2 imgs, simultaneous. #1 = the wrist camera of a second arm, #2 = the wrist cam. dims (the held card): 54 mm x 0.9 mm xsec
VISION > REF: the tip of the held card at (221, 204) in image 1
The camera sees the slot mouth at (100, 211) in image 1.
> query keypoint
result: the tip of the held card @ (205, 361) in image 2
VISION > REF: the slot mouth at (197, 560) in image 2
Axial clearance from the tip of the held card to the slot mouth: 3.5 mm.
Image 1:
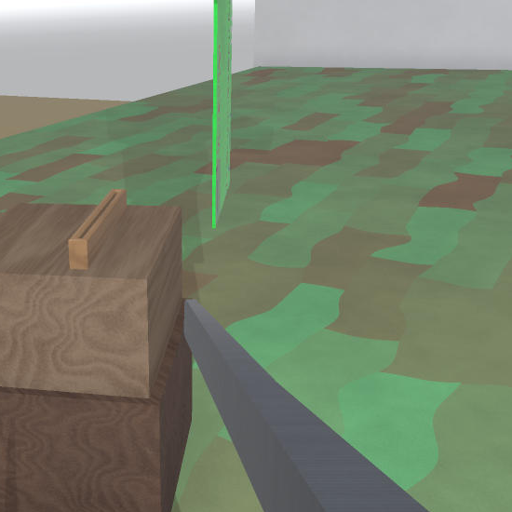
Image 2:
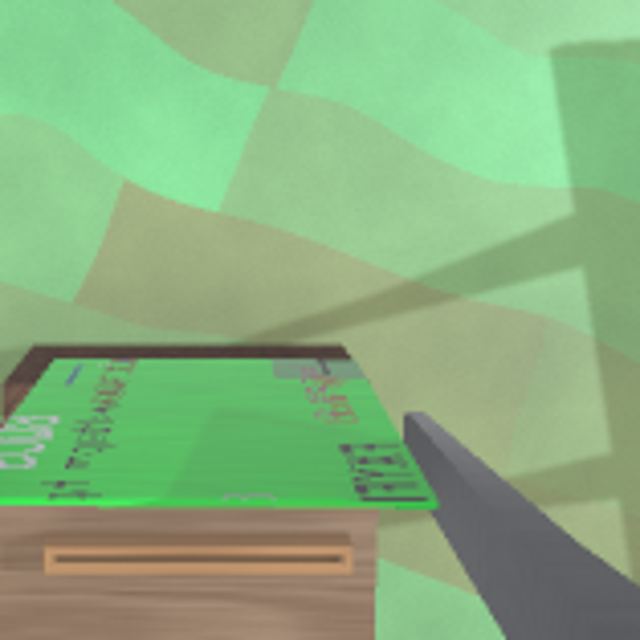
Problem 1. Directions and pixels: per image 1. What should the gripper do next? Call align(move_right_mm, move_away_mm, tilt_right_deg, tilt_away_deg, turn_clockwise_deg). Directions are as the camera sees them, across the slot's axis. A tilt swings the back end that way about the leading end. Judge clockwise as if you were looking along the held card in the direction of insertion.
align(-38.2, 7.4, 0, -1, 0)
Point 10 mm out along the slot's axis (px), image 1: (98, 181)
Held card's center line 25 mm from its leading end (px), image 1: (222, 122)
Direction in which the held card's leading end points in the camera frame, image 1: [0.05, 0.94, 0.33]
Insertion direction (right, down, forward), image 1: [0.05, 0.93, 0.36]
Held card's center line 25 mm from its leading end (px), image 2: (202, 390)
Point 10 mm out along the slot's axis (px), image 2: (197, 579)
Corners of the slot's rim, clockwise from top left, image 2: (59, 557), (336, 557), (336, 564), (59, 564)
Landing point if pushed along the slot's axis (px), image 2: (204, 358)
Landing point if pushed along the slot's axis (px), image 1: (221, 215)
